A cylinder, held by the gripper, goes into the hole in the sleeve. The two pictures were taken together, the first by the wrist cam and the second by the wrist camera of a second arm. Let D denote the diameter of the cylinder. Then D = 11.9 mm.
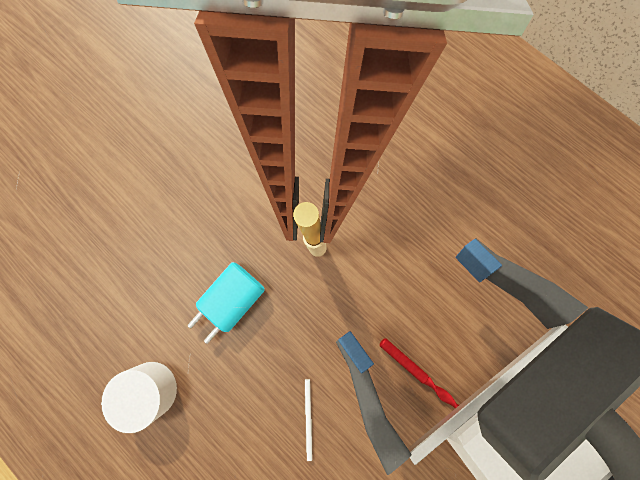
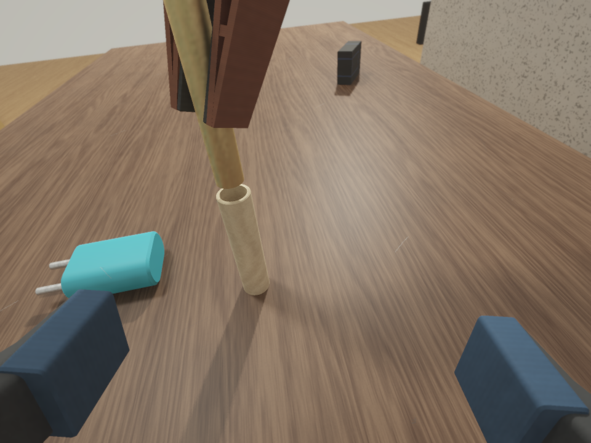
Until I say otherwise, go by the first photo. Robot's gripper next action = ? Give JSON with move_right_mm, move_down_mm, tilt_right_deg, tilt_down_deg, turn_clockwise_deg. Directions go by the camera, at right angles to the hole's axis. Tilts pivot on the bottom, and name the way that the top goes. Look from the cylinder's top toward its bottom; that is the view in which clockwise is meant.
{"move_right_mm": 0.0, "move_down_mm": 0.0, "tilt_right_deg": 0, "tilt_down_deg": 0, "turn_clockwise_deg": 0}
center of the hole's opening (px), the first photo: x=313, y=237
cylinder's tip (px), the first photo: x=313, y=235
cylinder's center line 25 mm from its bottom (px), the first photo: x=311, y=228
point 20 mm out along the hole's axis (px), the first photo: x=312, y=232
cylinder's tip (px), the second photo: x=230, y=180
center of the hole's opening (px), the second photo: x=233, y=193
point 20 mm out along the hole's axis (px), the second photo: x=222, y=151
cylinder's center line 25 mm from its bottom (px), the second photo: x=215, y=123
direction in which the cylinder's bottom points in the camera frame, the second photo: [0.07, 0.75, 0.65]
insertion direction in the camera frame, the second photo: [0.08, 0.75, 0.66]
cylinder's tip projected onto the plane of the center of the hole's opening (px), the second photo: x=233, y=193
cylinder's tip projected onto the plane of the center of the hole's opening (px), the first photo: x=313, y=237
